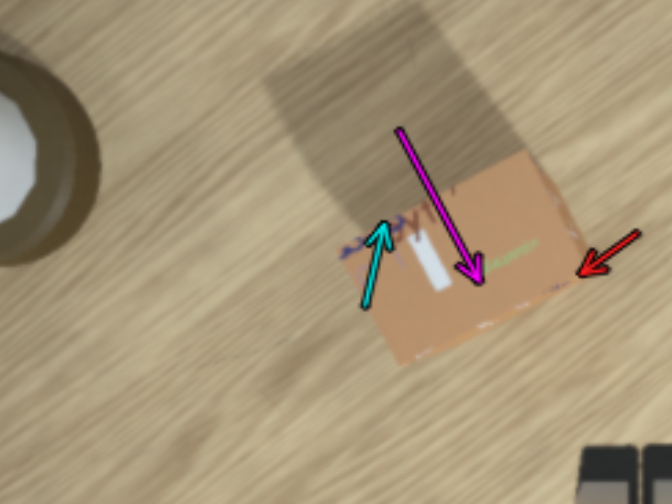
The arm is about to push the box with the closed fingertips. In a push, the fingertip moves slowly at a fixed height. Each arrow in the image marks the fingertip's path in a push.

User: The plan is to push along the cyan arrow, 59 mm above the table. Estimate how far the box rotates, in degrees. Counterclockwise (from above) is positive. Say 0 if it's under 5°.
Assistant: -26
